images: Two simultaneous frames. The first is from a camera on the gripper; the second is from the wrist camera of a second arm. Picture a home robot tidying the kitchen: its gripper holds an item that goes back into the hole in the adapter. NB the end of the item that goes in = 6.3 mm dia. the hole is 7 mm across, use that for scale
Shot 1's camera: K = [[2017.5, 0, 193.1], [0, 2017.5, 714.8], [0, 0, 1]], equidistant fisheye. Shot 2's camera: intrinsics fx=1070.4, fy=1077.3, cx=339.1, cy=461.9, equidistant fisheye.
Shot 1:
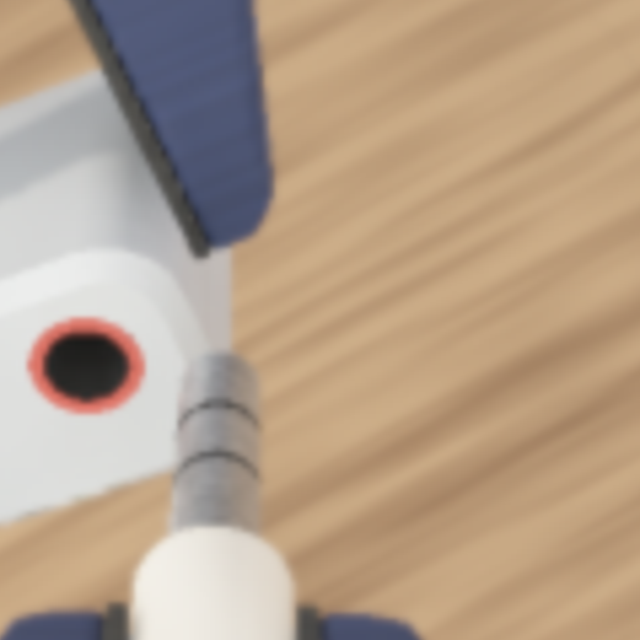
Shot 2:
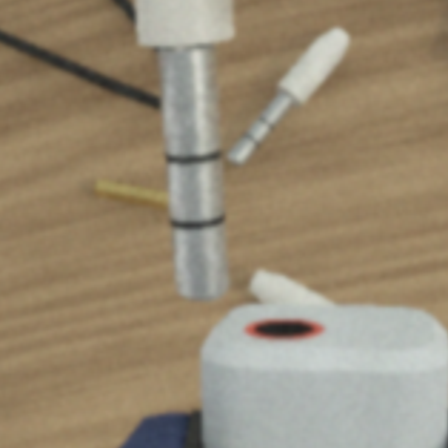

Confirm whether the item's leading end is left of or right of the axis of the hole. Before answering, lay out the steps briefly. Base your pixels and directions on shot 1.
Leading end at (220, 381), hole at (86, 366)
Gap along the axis ≈ 2.9 mm
Pushed straight in, it lands at (220, 361)
Its miss has a component of 133.5 px right
Scale that way ≈ 12.63 px/mm
Offset = 133.5 / 12.63 = 10.6 mm
Answer: right
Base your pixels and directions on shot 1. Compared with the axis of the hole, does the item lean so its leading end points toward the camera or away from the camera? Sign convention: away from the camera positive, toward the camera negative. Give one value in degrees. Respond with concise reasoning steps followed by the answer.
Leading end at (220, 381)
30 mm back along its center line: (213, 594)
If it were straight, that would be at (221, 636)
The difference has a component of 40.2 px toward the camera
At about 11.46 px/mm, that's 40.2 / 11.46 = 3.5 mm
Its tail end leans asin(3.5 / 30) = 7° that way, so its leading end points away from the camera
Answer: 7
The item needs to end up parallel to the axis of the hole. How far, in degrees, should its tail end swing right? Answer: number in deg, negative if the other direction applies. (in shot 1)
1
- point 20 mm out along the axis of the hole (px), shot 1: (72, 521)
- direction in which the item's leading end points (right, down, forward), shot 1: [0.03, -0.60, 0.80]
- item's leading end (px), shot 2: (203, 295)
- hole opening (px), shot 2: (284, 329)
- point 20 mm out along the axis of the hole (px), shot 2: (284, 153)
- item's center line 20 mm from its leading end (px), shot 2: (191, 127)
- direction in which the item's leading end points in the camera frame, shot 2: [0.02, 0.87, 0.49]
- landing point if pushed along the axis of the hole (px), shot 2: (203, 319)
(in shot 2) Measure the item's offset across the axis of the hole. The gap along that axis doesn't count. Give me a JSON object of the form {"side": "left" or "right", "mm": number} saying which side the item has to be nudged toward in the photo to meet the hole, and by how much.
{"side": "right", "mm": 9.4}
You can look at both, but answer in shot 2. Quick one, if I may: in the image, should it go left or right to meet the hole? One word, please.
right
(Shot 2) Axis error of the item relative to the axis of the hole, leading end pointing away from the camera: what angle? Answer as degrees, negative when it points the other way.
6
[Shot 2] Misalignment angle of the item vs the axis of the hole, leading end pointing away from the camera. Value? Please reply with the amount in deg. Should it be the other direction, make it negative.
6
